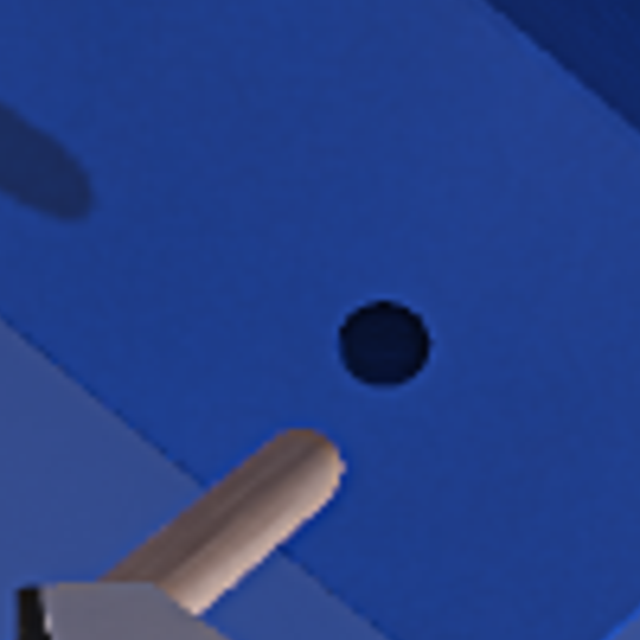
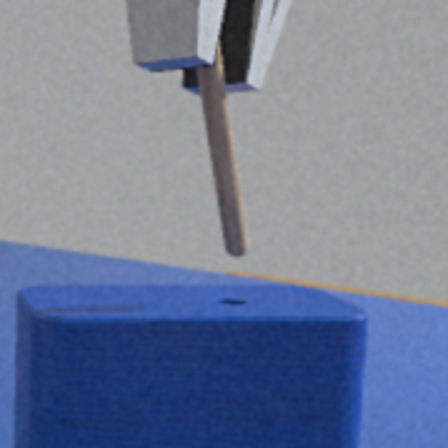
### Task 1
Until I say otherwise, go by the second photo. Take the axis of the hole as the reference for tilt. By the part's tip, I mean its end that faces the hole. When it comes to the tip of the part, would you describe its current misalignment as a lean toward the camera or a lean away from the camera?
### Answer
Away
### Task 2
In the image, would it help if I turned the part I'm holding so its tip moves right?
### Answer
No
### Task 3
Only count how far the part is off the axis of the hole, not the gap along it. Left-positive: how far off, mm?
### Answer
-0.7 mm
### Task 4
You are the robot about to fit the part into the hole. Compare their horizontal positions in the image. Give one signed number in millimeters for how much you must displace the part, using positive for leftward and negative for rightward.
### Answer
+0.7 mm
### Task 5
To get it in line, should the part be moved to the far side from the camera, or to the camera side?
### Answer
To the far side from the camera, 3.6 mm.
